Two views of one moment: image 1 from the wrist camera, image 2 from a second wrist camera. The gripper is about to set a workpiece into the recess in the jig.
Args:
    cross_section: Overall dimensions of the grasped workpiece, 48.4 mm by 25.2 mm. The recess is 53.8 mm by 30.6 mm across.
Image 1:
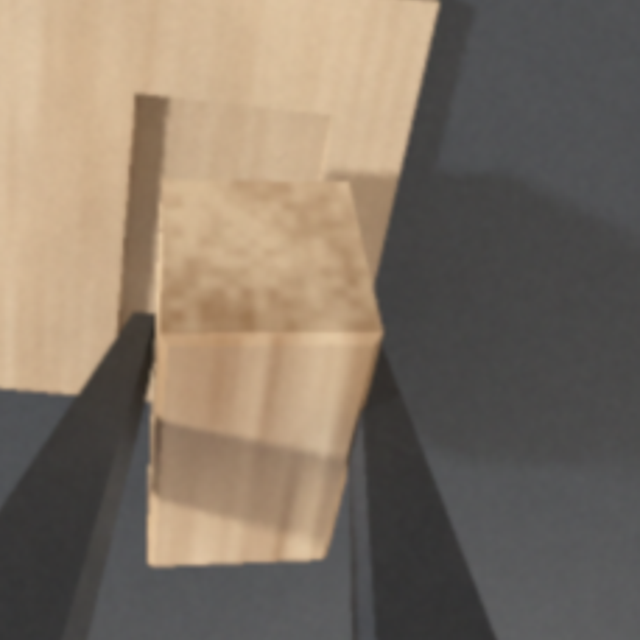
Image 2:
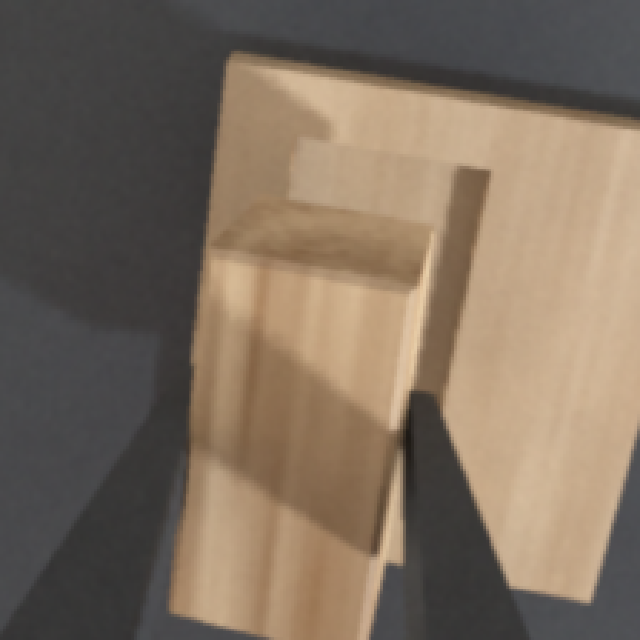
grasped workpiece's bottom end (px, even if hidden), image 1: (241, 297)
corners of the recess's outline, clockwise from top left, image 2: (294, 135), (491, 170), (430, 466), (252, 431)
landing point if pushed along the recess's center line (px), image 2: (337, 316)

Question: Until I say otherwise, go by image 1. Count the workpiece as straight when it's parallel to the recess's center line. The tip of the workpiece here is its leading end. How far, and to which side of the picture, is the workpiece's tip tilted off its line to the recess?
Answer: 5° to the left

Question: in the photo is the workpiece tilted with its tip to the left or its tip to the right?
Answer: left

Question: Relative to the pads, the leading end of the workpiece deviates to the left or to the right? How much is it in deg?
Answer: 9° left
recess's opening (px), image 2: (365, 308)
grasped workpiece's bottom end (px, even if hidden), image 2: (327, 365)

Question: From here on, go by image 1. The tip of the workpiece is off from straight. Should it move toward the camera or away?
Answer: away

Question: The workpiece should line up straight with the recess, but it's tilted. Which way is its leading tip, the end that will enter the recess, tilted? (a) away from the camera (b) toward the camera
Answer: b
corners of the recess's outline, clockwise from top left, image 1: (134, 92), (335, 115), (286, 372), (114, 356)
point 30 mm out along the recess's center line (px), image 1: (205, 388)
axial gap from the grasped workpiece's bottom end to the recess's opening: 14 mm

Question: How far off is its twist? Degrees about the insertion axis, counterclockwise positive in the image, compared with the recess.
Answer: +2

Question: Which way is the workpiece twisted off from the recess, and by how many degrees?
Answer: Counterclockwise, 2°

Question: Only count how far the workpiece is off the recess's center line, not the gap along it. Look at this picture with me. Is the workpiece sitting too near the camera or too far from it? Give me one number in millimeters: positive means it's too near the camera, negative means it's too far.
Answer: +2 mm

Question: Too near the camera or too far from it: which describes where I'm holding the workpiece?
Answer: Too near the camera.

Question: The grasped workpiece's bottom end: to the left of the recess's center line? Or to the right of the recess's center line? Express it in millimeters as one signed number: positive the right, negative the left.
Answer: 4

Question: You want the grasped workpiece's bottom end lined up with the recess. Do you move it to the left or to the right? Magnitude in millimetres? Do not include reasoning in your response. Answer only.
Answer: 4 mm left
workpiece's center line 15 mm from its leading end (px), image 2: (306, 414)
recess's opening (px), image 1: (216, 244)
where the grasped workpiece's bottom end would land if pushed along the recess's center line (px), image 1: (244, 235)
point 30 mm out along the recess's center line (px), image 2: (349, 422)
